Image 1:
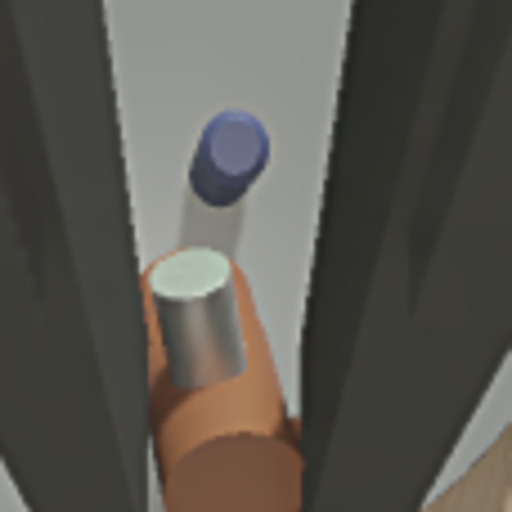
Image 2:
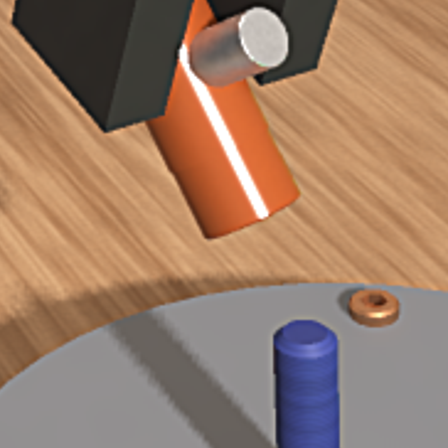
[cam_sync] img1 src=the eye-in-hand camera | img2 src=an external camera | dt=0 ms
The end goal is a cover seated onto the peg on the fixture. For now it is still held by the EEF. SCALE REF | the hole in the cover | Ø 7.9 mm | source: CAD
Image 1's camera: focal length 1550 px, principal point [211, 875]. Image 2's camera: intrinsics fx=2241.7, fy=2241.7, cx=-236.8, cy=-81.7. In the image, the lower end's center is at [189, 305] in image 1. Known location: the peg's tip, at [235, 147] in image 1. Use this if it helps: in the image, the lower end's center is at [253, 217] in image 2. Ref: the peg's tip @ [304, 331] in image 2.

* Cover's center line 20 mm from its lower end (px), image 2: [178, 67]
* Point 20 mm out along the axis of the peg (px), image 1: [250, 120]
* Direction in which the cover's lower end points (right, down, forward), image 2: [0.43, 0.90, -0.10]
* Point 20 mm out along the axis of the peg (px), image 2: [300, 180]
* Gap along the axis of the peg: 6.0 mm
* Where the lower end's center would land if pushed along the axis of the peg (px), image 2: [255, 260]
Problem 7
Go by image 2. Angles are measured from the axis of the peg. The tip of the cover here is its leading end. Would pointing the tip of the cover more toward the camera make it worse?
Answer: Yes
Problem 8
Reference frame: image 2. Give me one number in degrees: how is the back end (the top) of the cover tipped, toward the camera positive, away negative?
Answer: -24°
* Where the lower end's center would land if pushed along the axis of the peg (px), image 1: [187, 306]
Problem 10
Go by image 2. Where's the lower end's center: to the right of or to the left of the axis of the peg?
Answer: Left
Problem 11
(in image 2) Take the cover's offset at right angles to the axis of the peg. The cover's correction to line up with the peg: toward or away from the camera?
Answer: Toward
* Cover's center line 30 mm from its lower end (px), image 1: [235, 492]
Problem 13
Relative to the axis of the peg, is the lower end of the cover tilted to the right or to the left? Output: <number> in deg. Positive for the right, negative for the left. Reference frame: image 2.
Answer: 24
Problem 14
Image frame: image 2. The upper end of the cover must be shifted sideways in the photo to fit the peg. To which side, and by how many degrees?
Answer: Right, 24°
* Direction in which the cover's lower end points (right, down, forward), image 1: [-0.15, -0.78, 0.60]
